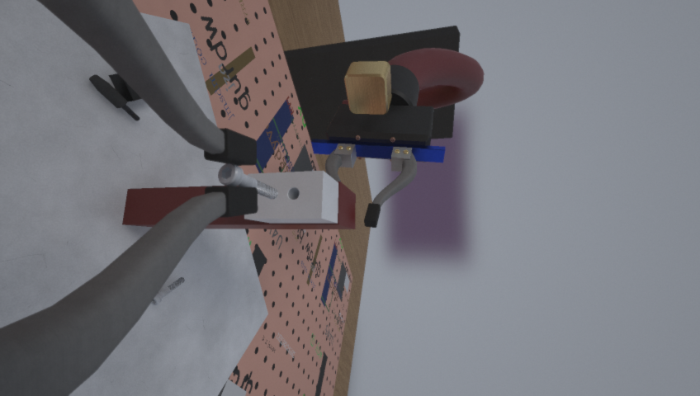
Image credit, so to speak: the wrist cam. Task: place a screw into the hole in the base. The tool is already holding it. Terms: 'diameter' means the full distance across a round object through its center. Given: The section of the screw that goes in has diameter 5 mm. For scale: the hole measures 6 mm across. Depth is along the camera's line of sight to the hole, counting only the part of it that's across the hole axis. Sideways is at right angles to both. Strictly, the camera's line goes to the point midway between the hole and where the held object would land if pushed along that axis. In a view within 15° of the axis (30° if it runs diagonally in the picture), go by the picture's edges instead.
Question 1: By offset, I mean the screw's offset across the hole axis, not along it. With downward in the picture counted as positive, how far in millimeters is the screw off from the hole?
+4 mm
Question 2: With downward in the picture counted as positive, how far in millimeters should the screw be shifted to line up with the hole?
-4 mm
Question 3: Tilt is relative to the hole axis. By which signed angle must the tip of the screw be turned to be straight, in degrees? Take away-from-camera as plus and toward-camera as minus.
+4°
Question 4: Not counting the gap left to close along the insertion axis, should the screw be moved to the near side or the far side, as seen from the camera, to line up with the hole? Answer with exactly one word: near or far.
far
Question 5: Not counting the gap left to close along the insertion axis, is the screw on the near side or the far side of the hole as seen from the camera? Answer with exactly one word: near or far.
near
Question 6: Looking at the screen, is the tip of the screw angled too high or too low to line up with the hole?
Too low
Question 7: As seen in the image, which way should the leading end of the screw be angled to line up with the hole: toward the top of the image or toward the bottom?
top
